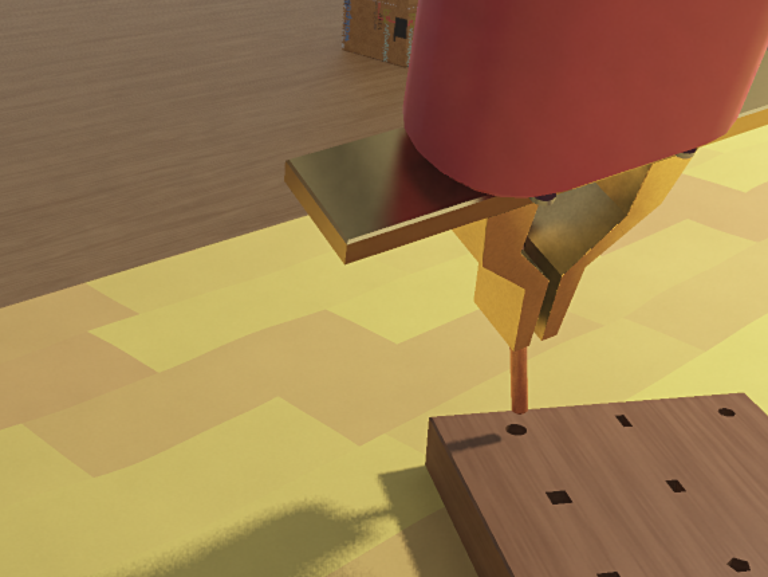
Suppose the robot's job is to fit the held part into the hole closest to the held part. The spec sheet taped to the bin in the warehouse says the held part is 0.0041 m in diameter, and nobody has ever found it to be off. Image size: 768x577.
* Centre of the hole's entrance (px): (516, 429)
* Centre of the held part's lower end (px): (519, 410)
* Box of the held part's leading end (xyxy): [513, 406, 526, 414]
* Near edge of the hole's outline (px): (515, 435)
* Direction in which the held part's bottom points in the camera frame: [0.08, 0.86, 0.50]
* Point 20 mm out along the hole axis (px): (524, 358)
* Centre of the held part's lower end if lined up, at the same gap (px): (518, 407)
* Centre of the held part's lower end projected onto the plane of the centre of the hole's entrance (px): (517, 433)
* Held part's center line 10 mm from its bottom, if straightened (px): (524, 374)

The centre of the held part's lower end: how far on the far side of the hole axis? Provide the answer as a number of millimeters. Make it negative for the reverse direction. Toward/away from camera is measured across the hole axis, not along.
-2

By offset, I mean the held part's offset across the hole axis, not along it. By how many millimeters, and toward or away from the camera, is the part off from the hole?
2 mm toward the camera.

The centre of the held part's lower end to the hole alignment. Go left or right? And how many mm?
0 mm

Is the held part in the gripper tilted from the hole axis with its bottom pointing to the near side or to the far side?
Far side

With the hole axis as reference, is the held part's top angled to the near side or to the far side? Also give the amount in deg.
5.3 deg to the near side

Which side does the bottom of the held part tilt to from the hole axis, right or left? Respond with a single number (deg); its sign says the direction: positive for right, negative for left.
6.7
